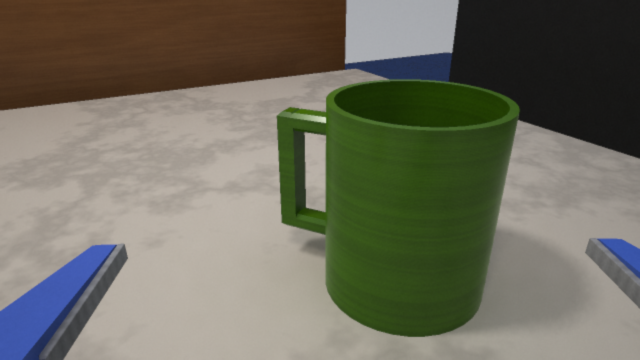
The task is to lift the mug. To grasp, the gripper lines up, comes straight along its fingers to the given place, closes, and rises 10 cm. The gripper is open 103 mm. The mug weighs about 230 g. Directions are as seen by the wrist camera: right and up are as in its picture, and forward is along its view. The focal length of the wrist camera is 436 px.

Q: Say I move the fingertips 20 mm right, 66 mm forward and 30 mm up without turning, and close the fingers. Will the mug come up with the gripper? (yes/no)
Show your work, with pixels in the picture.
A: Open fingertips: (259, 140) and (532, 138)
Their height above the table: 87 mm
Way in: clear.
The fingers overlap it by 12 mm from their tips.
They meet a corner or a slope.
That's too steep for friction to hold.
Answer: no
